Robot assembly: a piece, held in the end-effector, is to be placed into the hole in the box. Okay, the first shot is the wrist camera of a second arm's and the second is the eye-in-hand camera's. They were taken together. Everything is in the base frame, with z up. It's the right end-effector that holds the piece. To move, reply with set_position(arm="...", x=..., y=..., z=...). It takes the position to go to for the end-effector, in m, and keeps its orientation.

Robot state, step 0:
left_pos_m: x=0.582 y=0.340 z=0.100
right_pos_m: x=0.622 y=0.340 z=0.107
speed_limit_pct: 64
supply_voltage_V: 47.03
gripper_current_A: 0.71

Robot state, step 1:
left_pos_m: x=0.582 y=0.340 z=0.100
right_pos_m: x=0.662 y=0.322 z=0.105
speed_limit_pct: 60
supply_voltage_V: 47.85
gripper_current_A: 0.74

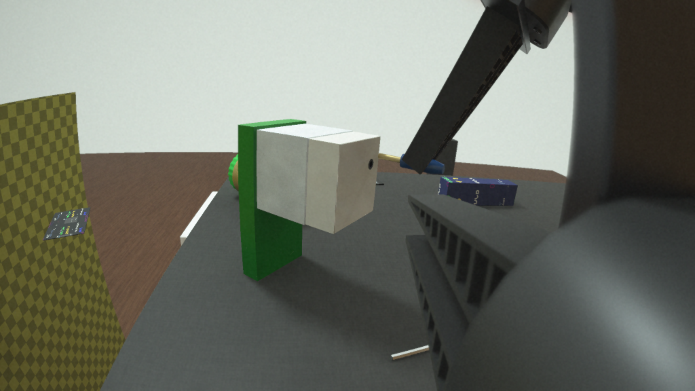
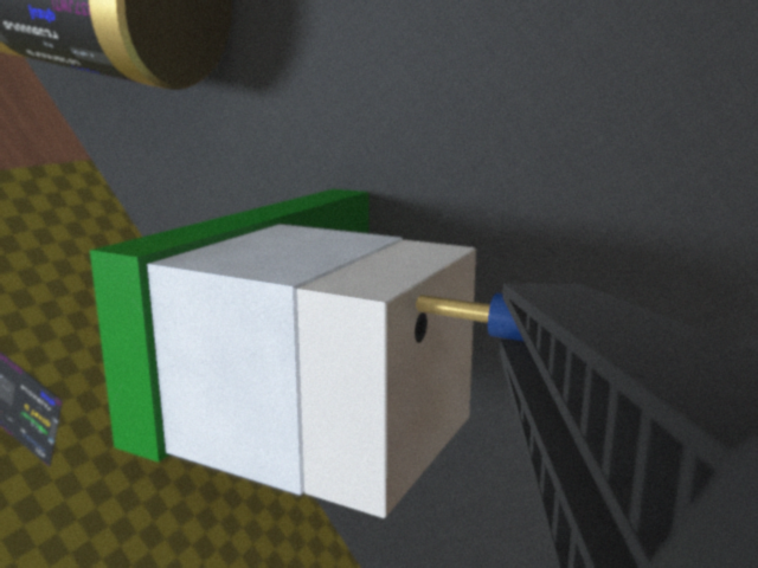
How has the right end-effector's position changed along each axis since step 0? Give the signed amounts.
x=0.040 y=-0.018 z=-0.002
